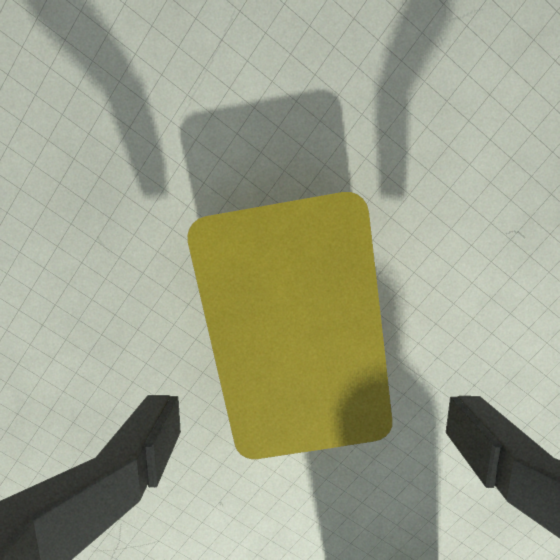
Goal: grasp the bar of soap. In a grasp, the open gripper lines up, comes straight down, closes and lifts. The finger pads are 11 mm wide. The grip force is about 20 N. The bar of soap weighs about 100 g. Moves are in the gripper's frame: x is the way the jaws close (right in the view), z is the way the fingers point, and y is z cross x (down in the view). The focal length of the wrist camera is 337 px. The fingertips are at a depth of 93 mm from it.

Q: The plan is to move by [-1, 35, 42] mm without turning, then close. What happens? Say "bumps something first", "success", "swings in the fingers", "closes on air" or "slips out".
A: slips out
